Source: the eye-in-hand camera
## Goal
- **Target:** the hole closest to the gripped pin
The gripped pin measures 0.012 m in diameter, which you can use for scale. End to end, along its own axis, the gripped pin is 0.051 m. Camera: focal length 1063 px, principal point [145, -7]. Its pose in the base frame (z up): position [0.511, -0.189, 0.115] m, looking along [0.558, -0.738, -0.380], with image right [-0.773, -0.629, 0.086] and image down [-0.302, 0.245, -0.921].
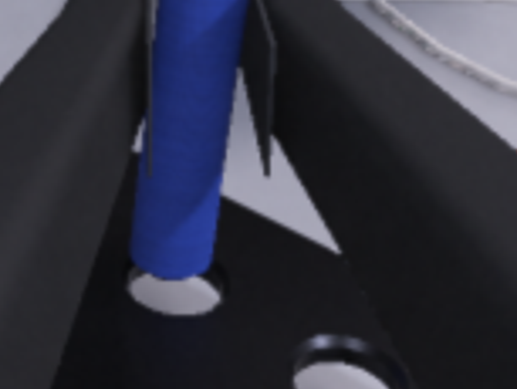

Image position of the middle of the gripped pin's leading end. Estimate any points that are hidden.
[169, 263]
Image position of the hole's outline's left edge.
[129, 272]
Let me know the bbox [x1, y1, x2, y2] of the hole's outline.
[128, 249, 223, 309]
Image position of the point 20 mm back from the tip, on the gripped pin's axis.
[184, 145]
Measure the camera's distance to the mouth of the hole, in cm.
15.9 cm
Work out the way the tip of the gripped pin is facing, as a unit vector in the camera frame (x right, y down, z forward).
[-0.10, 0.92, 0.38]
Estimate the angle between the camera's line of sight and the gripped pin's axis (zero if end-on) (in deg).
54°
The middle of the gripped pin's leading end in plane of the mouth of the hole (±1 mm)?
Yes
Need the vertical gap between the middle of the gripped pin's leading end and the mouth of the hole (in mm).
0 mm
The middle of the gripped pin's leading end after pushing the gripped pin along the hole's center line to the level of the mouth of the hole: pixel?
[169, 264]
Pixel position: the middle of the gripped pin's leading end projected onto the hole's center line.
[176, 277]
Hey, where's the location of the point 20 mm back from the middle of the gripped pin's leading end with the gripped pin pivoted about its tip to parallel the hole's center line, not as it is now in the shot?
[182, 145]
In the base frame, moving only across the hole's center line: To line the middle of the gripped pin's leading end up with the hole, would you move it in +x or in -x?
-x
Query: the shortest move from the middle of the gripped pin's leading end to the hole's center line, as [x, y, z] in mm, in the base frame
[-2.7, 1.8, 0.0]
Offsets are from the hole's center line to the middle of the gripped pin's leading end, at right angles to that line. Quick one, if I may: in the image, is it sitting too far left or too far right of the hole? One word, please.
left
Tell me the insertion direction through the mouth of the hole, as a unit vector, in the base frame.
[0.00, 0.00, -1.00]
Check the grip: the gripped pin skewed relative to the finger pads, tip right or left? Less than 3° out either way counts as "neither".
Left
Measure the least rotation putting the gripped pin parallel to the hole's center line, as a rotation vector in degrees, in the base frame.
[0, 0, 0]
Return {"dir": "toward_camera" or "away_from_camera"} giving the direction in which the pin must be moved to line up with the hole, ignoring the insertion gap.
{"dir": "toward_camera"}
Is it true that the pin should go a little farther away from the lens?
No
